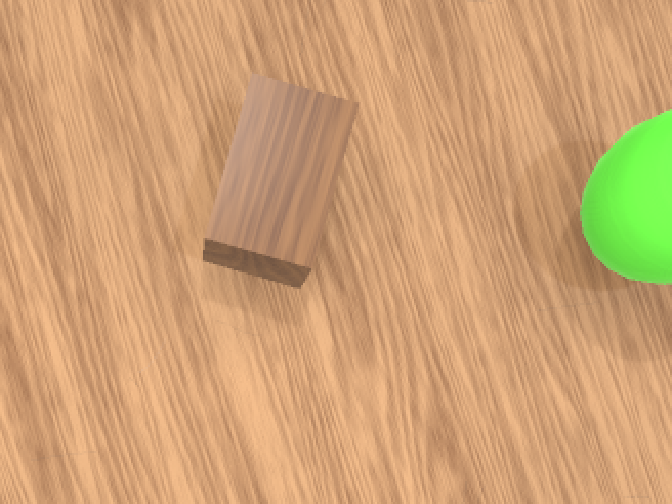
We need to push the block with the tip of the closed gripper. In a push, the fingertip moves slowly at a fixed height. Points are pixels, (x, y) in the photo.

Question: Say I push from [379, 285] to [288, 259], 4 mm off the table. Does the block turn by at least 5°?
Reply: Yes.
